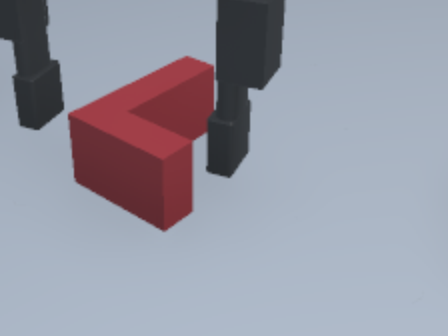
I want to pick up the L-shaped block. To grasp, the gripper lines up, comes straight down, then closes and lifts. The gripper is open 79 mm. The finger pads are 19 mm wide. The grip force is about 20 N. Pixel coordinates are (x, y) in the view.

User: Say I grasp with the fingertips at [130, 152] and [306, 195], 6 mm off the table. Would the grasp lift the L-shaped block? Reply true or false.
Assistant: false
